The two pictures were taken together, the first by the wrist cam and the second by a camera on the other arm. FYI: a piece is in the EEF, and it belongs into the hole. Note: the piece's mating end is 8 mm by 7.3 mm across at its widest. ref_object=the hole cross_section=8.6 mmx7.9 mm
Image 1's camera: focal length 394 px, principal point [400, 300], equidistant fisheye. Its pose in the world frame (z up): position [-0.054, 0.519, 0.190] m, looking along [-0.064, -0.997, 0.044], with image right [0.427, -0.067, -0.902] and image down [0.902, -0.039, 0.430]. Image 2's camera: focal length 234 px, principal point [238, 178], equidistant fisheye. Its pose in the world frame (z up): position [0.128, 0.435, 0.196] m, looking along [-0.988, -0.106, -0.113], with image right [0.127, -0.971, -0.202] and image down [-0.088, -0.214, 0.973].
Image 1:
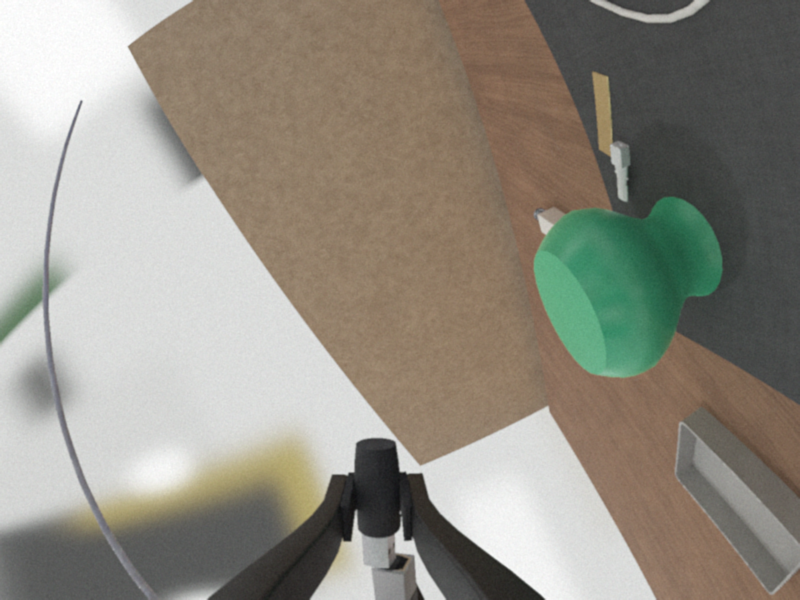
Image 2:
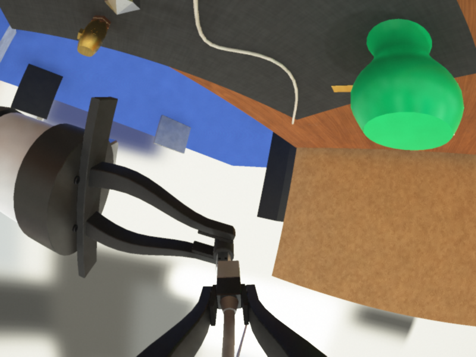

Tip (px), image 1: [380, 561]
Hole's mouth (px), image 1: [393, 562]
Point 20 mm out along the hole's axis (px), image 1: [388, 507]
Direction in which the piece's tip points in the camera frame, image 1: [0.02, 1.00, -0.04]
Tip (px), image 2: [223, 270]
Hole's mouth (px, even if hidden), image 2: [228, 268]
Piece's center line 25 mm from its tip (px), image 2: [223, 244]
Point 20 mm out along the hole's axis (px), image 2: [228, 248]
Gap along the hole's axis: 2.1 mm
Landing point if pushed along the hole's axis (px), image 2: [223, 272]
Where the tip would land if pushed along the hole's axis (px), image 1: [381, 566]
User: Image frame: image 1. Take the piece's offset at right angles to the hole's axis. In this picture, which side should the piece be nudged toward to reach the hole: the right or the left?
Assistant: It should be nudged toward the right.
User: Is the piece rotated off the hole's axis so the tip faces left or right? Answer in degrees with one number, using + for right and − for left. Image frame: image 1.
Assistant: -3
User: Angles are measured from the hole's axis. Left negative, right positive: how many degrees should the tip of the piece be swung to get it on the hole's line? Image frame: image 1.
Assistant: 3°
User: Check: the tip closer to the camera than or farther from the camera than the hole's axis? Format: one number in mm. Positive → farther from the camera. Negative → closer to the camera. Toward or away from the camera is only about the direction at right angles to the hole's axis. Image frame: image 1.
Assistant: -1.8
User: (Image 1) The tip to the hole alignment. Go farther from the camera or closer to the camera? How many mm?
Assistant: Farther, 1.8 mm
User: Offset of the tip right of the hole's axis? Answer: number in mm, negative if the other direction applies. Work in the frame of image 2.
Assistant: -3.0
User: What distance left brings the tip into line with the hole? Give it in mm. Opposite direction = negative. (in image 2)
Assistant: -3.0
